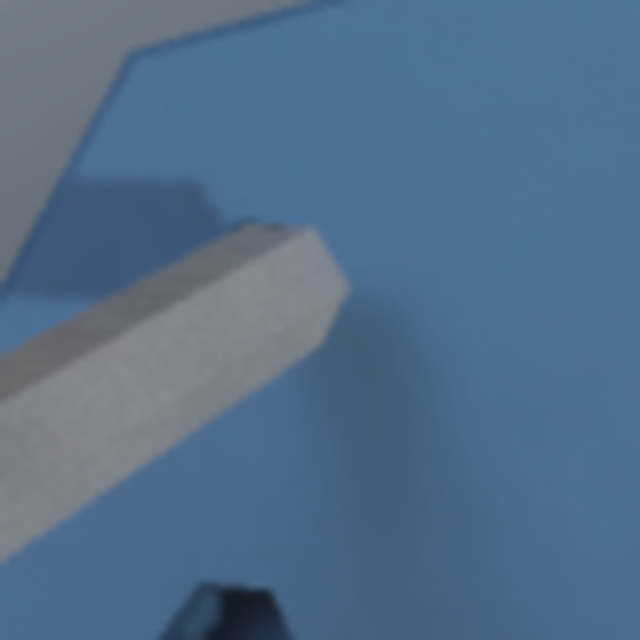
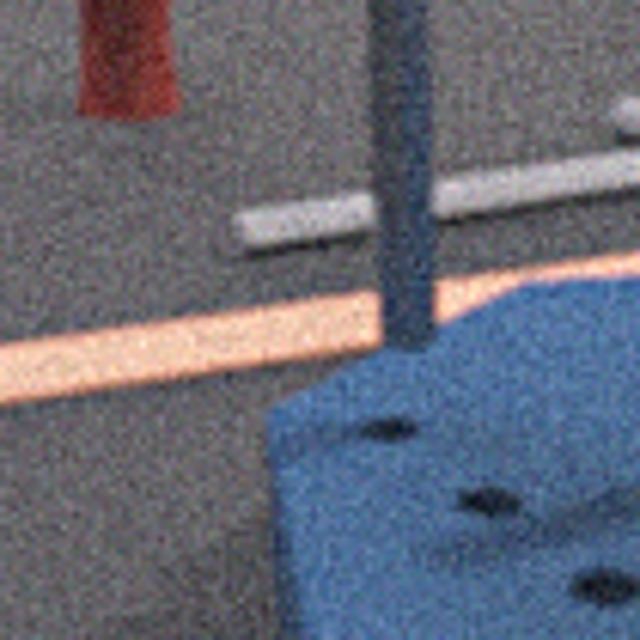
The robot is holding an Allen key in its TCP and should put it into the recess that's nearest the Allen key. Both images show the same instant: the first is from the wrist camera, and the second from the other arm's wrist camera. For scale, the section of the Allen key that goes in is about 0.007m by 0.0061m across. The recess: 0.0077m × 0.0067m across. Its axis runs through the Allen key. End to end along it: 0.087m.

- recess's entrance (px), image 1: (267,286)
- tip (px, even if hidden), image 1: (285,284)
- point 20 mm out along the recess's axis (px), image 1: (208,270)
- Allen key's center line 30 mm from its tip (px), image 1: (51,424)
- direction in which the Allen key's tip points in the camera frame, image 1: [0.15, -0.30, 0.94]
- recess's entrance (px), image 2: (389,428)
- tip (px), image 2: (407,335)
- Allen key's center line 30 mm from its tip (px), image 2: (398,93)
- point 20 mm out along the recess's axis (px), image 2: (387,246)
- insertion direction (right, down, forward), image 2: [0.01, 0.97, 0.25]
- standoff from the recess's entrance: 9.8 mm
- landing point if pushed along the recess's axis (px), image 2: (408,423)
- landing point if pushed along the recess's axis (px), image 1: (310,291)
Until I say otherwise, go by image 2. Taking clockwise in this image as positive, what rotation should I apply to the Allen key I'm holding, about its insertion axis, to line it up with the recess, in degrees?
+6°
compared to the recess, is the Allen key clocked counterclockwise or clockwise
counterclockwise
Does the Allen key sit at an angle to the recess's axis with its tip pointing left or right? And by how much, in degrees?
right, 1°
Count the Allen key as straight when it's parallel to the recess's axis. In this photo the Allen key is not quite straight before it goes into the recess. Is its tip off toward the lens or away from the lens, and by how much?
Away from the lens, 18°
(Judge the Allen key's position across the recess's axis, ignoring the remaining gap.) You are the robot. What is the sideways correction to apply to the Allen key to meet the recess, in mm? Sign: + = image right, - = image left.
-2.0 mm
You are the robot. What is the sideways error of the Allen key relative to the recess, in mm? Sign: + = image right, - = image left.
+2.0 mm
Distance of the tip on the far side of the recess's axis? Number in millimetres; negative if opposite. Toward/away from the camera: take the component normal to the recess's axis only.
1.1
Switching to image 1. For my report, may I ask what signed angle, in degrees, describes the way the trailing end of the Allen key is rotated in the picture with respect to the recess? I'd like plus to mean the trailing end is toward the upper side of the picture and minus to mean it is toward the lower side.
-13°
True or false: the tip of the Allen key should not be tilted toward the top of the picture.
True
